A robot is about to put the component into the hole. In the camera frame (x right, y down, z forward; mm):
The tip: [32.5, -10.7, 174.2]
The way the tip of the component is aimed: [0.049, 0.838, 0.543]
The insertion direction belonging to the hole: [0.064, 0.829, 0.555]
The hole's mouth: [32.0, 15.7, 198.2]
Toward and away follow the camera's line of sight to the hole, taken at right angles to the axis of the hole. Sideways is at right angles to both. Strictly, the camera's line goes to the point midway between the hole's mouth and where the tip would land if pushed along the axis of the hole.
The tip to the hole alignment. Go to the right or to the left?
Left

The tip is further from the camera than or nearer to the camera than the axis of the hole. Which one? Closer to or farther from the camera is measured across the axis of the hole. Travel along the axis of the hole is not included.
Nearer

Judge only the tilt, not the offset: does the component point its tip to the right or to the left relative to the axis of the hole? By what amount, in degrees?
Left, 1°

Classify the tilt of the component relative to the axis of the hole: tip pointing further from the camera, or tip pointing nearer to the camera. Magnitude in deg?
Nearer, 1°
